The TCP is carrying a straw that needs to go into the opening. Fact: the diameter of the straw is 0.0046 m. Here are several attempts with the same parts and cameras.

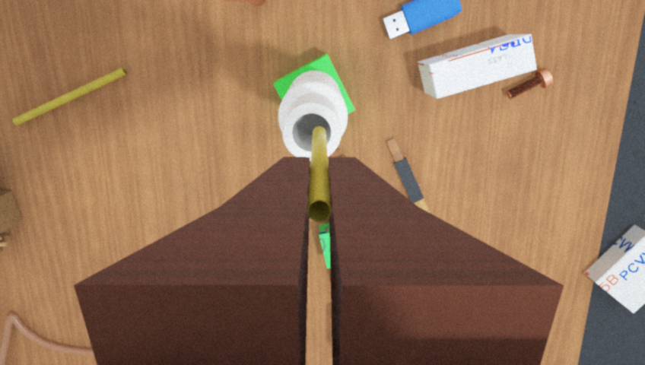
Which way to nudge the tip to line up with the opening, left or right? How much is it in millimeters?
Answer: 2.6 mm left
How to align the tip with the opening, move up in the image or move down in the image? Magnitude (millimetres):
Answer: 0.5 mm down
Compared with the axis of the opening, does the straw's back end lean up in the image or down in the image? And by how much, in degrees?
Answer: 0.0 degrees
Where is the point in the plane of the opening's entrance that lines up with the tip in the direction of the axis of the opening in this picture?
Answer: (319, 131)

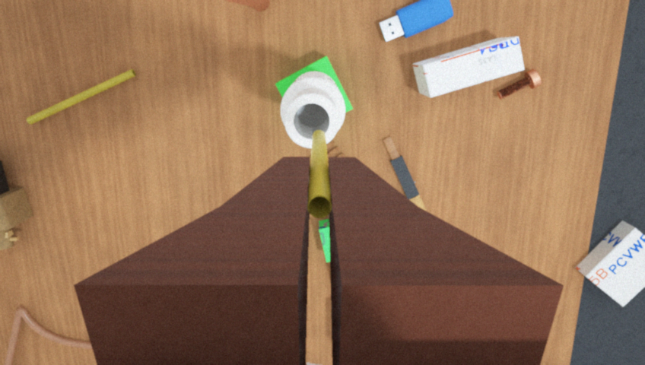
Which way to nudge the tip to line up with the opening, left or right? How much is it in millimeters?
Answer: 2.7 mm left
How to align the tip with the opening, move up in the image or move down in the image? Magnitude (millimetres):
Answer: 2.8 mm up
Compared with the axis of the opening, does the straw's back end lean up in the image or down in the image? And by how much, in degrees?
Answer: 0.0 degrees
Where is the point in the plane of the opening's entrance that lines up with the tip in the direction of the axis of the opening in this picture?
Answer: (318, 128)

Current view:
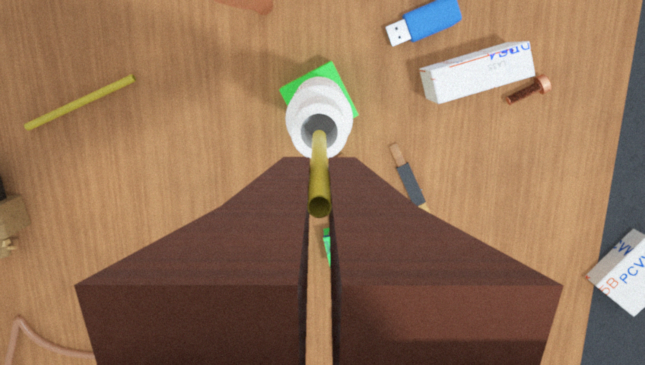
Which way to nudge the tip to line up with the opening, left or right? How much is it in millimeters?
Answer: 0.0 mm
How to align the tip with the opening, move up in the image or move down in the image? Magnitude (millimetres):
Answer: 0.0 mm
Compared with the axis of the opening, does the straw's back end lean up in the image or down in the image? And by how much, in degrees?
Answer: 0.0 degrees
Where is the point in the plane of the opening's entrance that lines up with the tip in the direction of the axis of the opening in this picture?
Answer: (319, 132)
